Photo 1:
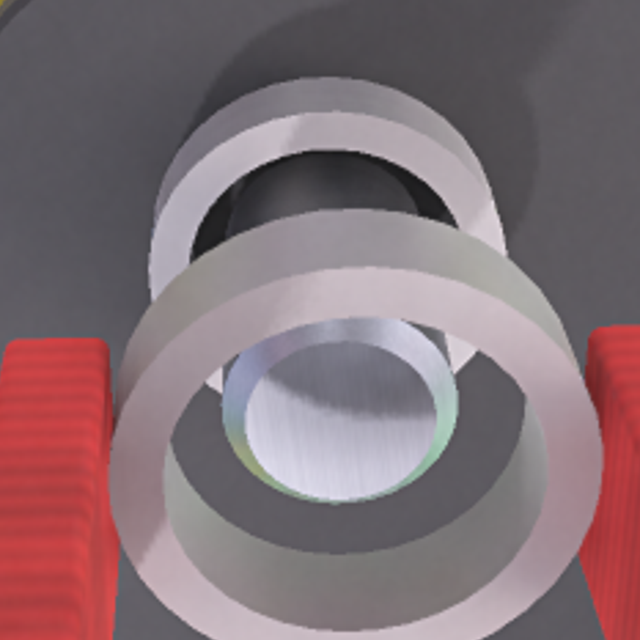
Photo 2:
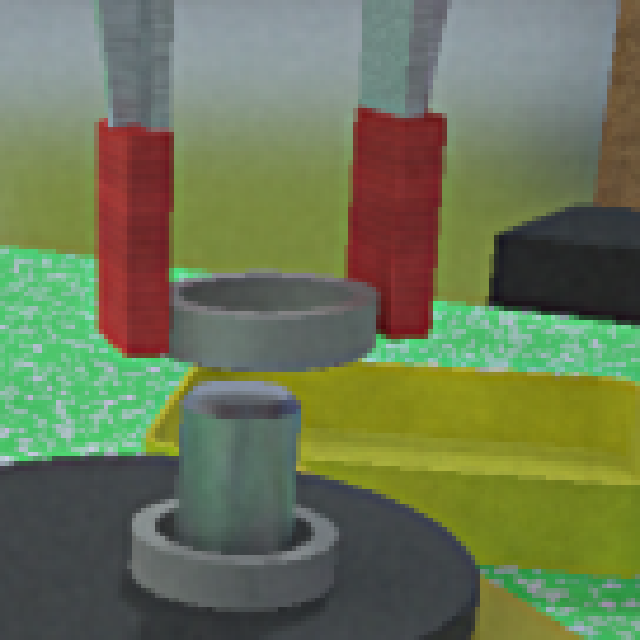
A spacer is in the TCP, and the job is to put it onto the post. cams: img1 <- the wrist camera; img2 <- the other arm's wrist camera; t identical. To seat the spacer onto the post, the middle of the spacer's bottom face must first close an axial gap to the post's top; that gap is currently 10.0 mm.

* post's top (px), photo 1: (340, 422)
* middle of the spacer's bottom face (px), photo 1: (345, 411)
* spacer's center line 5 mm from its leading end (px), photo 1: (351, 451)
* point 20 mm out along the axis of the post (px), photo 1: (355, 588)
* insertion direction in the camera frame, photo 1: [0.01, -0.40, 0.92]
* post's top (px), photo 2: (241, 392)
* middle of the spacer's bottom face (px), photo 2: (262, 345)
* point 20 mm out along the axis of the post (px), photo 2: (248, 273)
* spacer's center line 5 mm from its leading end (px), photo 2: (264, 314)
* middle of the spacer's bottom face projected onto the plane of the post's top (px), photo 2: (259, 404)
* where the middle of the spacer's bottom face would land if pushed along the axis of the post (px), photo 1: (338, 338)
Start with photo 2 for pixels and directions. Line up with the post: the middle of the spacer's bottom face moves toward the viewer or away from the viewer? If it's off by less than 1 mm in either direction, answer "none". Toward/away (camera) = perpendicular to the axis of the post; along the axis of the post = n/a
away
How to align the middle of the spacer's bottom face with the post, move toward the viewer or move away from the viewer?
away
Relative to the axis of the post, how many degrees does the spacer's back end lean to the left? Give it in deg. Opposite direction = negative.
1
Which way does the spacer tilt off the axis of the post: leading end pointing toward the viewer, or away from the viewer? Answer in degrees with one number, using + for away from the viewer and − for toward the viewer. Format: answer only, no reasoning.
1
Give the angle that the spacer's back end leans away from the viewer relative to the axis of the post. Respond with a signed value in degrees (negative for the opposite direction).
-1
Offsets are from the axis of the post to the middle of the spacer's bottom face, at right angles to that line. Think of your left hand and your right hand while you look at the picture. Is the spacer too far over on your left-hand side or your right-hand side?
It's too far over on the right-hand side.
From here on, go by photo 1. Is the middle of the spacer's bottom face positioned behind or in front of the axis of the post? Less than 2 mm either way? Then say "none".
in front
